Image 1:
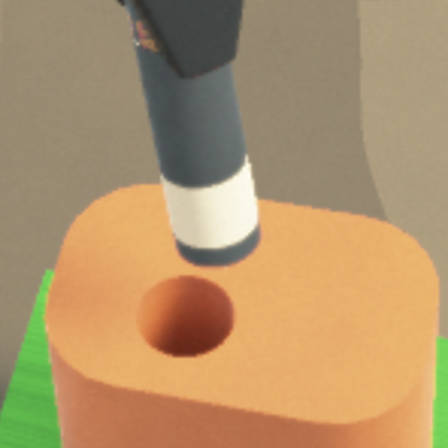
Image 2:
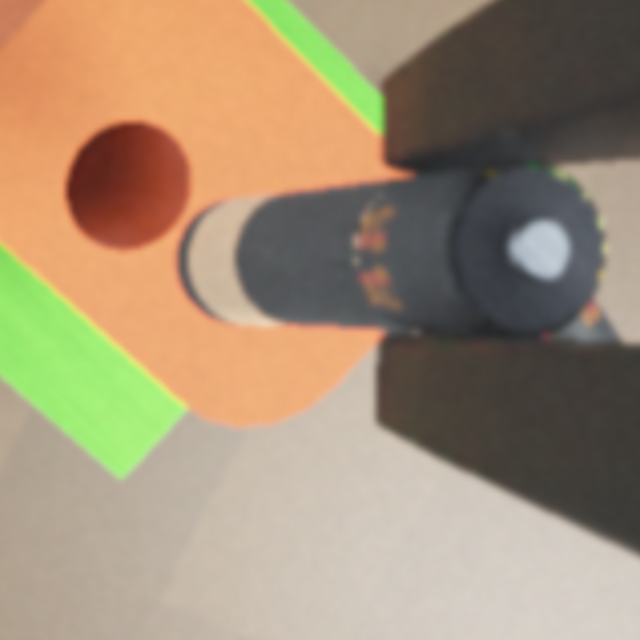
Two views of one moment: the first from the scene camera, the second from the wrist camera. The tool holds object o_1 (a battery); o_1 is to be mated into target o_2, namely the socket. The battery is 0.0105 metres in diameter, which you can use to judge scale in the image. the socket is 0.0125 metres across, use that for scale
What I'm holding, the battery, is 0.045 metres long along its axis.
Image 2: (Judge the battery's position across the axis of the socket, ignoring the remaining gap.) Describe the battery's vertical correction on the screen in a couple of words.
Move it up

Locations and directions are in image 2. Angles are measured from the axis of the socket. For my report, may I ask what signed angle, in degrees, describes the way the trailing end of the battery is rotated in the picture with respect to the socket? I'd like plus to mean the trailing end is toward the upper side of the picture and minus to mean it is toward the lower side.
+15°

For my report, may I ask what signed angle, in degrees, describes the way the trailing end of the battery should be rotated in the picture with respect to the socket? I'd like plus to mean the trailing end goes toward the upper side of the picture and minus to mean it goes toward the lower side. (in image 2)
-15°

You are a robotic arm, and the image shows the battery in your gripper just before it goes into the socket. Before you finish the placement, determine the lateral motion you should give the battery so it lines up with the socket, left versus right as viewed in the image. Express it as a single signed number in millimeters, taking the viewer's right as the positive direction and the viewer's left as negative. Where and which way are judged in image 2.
-3.6 mm
